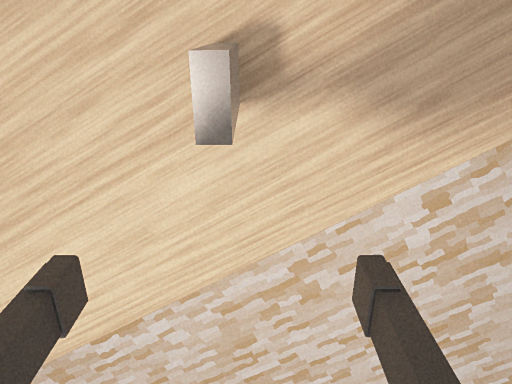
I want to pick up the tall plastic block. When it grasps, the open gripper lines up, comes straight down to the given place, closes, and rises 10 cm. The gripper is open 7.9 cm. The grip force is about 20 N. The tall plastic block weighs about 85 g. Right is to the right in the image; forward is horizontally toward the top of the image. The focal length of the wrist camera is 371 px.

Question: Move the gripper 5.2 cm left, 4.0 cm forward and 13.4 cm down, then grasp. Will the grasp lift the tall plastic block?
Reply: No.

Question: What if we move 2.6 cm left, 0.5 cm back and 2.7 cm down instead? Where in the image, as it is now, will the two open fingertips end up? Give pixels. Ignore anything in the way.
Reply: (46, 243) and (263, 243)
